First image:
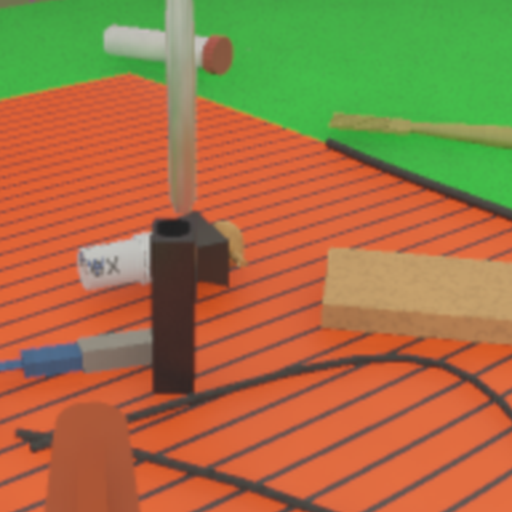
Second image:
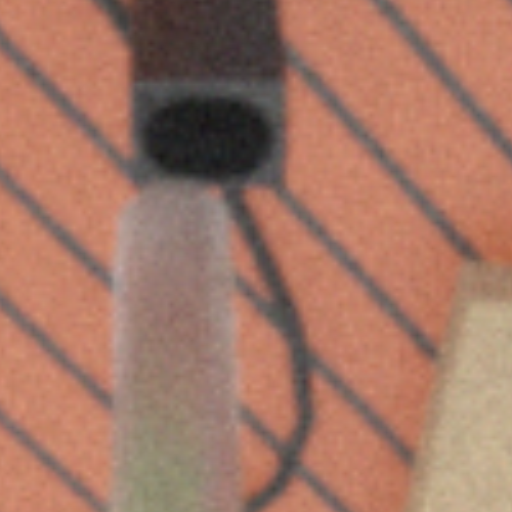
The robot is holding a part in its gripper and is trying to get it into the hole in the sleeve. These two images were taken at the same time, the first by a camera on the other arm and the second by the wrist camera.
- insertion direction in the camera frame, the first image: [0.04, 0.87, 0.50]
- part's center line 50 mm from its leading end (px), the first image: (179, 10)
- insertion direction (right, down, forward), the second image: [-0.01, -0.56, 0.83]
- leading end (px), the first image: (182, 210)
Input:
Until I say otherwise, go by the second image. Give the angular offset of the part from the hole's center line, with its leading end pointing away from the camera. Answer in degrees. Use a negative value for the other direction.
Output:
0
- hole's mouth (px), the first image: (173, 227)
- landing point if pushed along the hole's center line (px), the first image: (182, 233)
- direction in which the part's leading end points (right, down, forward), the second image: [-0.01, -0.56, 0.83]
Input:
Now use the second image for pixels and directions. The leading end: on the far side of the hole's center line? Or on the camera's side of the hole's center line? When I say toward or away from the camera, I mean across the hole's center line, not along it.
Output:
far side
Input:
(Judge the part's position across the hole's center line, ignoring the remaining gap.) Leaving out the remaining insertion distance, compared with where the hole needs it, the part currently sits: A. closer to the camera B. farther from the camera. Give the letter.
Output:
B
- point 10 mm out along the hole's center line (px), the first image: (172, 191)
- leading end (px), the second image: (173, 199)
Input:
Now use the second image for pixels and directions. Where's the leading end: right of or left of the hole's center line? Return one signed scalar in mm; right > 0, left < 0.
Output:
-3
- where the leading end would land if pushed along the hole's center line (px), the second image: (172, 164)
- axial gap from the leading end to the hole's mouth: 6 mm
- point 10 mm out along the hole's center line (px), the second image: (210, 196)
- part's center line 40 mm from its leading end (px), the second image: (175, 478)
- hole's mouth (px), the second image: (208, 139)
